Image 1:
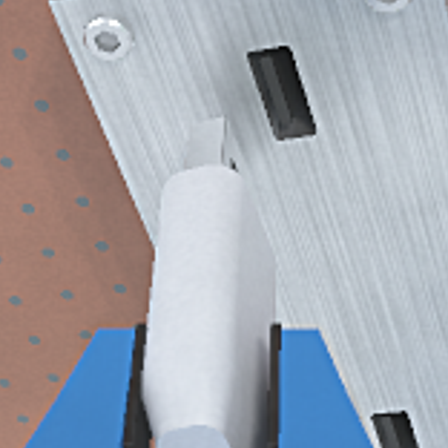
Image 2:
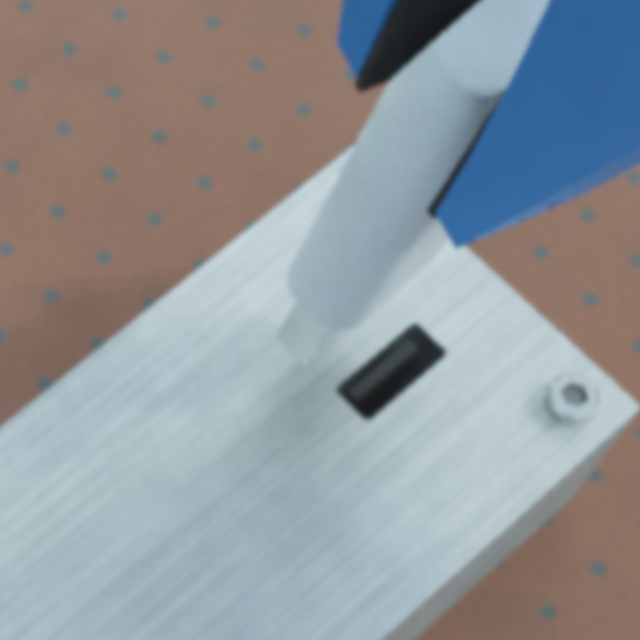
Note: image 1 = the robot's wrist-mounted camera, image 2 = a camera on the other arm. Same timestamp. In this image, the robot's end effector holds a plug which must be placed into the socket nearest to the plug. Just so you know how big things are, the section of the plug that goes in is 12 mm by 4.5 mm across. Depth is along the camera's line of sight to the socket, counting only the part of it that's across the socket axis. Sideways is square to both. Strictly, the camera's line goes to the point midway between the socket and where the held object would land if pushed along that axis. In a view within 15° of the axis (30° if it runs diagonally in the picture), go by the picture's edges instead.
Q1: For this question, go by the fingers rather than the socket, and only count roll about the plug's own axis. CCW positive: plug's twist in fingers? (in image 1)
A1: +17.5°
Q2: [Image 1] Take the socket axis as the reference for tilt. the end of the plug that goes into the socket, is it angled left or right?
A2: left
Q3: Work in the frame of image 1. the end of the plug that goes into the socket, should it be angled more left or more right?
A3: right
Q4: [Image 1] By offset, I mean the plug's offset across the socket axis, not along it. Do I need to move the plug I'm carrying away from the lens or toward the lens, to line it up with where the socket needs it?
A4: I need to move it toward the lens.
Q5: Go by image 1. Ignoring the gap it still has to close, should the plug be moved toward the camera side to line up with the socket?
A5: Yes
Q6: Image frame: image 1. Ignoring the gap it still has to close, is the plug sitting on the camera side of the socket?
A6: No
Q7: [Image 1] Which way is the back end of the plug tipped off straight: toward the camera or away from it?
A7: The back end is tipped toward the camera.
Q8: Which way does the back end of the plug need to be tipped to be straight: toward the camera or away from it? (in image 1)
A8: The back end needs to be tipped away from the camera.
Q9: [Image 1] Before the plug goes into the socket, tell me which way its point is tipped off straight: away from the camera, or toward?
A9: Away
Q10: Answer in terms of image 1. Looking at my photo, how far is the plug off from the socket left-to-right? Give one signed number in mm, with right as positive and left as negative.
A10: -5 mm
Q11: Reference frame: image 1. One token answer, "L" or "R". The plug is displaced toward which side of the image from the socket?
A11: L
